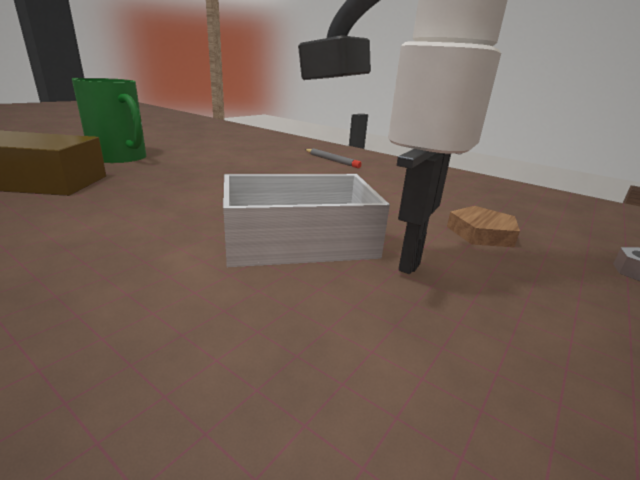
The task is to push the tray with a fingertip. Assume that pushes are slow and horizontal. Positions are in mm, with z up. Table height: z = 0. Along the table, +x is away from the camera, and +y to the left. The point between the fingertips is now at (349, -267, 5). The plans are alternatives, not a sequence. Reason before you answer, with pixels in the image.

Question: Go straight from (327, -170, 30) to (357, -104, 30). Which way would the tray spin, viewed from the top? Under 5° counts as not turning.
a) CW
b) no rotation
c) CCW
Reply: Center of mass: (299, 221)
Path: (287, 243) to (206, 221)
Looking along the push, its line passes 66 mm left of the center of mass.
Pushing on the left turns it clockwise.
Answer: a

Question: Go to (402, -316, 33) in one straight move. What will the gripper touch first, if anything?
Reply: Path of the gripper's tip: (409, 265) to (455, 213)
Height above the table: 5 mm to 33 mm
Nothing is in the way.
Answer: Nothing

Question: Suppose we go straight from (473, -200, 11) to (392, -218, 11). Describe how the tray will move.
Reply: Center of mass: (299, 221)
Path: (325, 201) to (346, 233)
Looking along the push, its line passes 40 mm left of the center of mass.
Pushing on the left turns it clockwise.
Answer: It slides, and turns clockwise by about 40° (seen from above).

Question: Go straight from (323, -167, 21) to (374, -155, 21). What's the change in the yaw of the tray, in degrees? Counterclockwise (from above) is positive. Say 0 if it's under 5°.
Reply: Center of mass: (299, 221)
Path: (282, 257) to (274, 227)
Looking along the push, its line passes 25 mm left of the center of mass.
Pushing on the left turns it clockwise.
Answer: -18

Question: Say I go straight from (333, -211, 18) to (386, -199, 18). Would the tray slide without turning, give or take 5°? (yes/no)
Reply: Center of mass: (299, 221)
Path: (343, 258) to (326, 228)
Looking along the push, its line passes 21 mm right of the center of mass.
Pushing on the right turns it counterclockwise.
Answer: no

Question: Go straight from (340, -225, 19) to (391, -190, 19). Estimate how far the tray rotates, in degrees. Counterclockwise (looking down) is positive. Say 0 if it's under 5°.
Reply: Center of mass: (299, 221)
Path: (361, 253) to (316, 223)
Looking along the push, its line passes 9 mm right of the center of mass.
Pushing on the right turns it counterclockwise.
Answer: 20
